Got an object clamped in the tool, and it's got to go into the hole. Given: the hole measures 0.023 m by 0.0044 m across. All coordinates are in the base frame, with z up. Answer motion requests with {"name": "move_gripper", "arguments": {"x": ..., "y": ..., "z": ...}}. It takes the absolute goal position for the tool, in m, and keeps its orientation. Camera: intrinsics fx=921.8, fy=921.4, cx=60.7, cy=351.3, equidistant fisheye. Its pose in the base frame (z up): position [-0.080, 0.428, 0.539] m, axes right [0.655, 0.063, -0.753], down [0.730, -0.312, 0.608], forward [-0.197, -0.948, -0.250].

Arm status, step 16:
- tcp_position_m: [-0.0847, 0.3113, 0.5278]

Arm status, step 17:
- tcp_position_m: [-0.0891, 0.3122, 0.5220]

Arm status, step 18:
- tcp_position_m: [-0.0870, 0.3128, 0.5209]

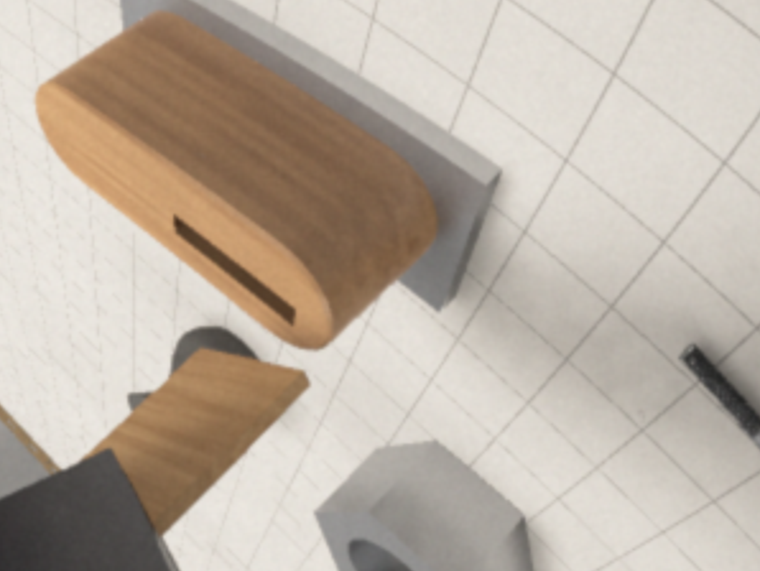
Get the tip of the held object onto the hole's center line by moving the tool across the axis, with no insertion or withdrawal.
{"name": "move_gripper", "arguments": {"x": -0.0987, "y": 0.3131, "z": 0.5209}}
